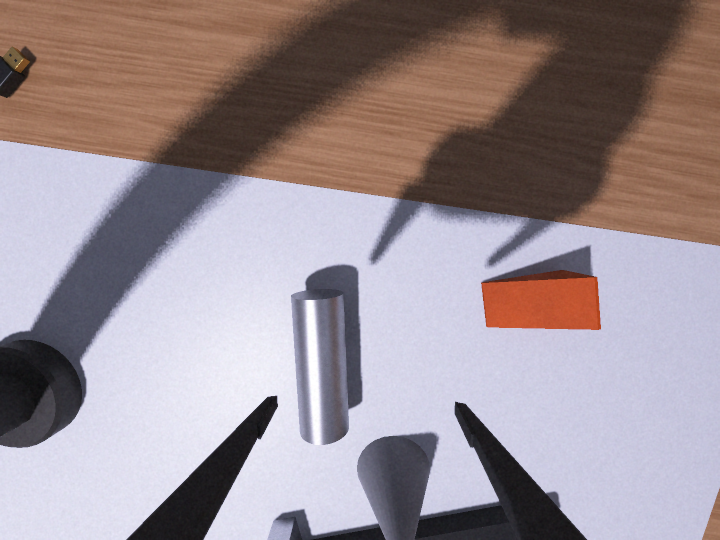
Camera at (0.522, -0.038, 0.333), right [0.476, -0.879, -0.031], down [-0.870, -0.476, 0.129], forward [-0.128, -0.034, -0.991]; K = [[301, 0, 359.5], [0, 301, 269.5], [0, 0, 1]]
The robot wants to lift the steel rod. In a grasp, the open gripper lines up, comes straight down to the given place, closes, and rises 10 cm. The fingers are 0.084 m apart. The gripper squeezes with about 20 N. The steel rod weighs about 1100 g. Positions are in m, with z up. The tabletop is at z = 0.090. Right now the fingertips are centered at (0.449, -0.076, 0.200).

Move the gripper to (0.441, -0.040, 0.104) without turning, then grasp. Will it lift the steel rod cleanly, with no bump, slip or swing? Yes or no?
No

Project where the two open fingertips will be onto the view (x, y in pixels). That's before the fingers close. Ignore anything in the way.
(269, 320) and (375, 323)

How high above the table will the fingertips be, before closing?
0.014 m

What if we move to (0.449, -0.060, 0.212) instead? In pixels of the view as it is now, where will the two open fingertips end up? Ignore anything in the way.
(238, 401) and (431, 408)

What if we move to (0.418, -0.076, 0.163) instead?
(273, 408) and (411, 414)

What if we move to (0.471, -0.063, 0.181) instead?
(285, 337) and (444, 341)

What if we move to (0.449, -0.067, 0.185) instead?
(271, 377) and (431, 383)
